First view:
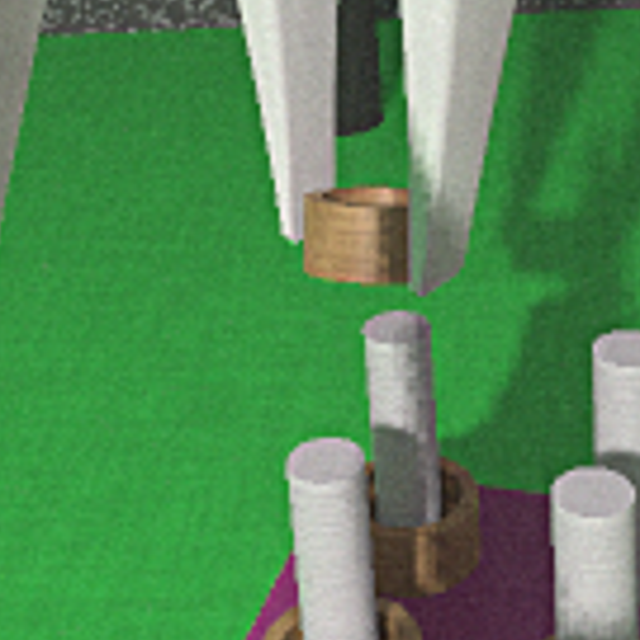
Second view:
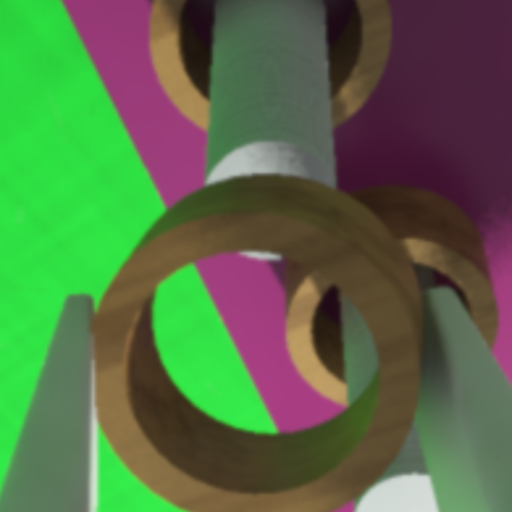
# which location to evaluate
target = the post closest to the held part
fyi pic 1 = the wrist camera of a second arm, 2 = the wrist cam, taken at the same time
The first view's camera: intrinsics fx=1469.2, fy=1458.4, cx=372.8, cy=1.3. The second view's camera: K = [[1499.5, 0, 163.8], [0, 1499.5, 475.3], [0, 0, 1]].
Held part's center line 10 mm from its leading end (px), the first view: [378, 219]
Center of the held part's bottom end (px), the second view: [268, 324]
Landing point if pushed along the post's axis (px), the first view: [382, 337]
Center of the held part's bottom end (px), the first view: [377, 269]
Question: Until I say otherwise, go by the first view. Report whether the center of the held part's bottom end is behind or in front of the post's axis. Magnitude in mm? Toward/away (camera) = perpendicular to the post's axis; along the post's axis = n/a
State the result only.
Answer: 4 mm in front
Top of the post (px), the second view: [269, 201]
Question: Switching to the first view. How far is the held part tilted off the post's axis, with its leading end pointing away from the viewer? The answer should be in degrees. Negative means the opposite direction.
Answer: -17
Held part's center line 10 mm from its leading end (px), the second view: [256, 359]
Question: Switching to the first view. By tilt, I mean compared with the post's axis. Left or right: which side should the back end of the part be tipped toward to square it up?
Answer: Left
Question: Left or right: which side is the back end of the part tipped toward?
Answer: Right
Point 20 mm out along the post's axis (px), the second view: [270, 311]
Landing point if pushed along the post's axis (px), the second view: [268, 241]
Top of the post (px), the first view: [397, 327]
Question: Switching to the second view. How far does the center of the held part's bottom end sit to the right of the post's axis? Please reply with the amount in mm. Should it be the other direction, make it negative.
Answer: 0
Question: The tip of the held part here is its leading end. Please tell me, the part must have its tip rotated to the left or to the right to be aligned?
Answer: To the left.
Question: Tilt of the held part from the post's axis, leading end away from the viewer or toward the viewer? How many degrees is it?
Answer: 16° away
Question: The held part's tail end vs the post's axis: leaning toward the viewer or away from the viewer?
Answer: Toward
